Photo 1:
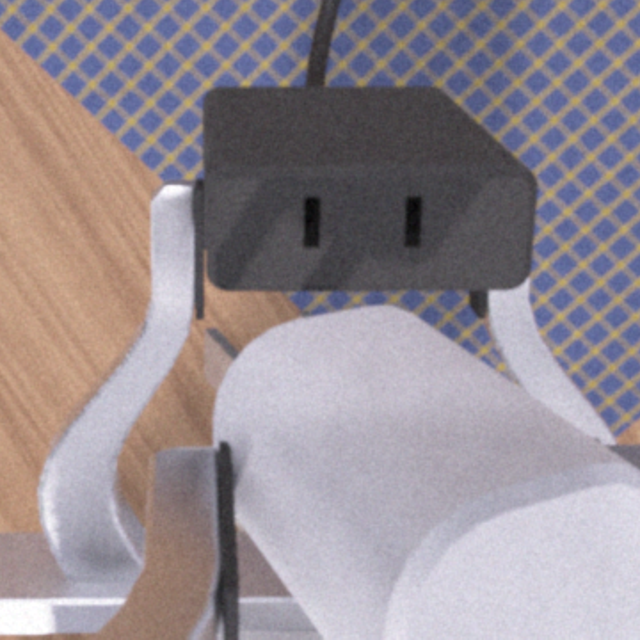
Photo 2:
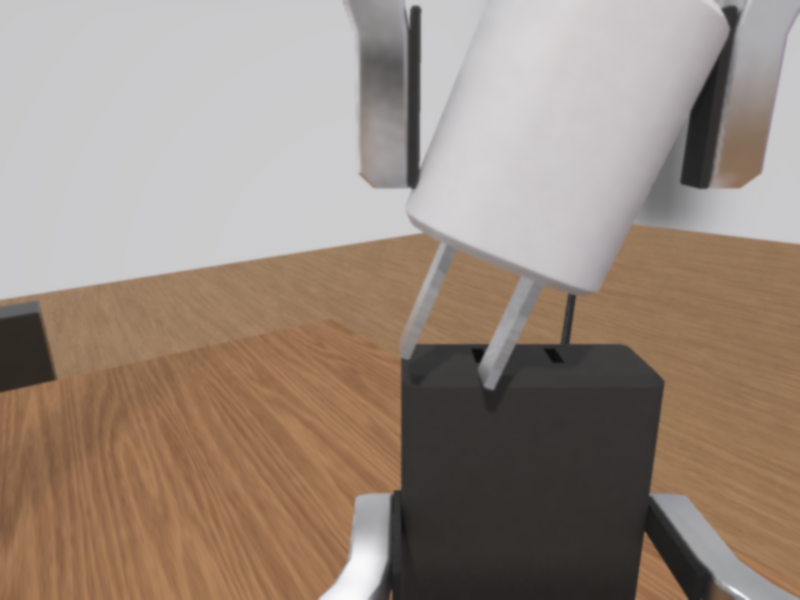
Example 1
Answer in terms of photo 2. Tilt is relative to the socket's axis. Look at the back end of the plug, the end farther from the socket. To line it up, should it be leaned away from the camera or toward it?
Toward it

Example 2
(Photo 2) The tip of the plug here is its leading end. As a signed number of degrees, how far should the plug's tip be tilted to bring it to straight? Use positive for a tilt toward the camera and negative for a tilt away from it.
-4°

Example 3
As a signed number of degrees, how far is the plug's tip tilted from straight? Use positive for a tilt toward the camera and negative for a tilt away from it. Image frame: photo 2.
+4°

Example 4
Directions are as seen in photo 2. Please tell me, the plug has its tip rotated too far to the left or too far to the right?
Too far to the left.

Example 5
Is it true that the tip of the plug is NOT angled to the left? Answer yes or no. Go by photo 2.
no

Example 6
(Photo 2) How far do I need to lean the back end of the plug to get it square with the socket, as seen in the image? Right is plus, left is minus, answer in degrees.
-22°

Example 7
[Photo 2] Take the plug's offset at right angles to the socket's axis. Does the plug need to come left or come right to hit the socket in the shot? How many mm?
Right, 11 mm

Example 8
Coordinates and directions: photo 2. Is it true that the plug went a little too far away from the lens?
No

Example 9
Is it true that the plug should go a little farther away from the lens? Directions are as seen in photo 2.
Yes
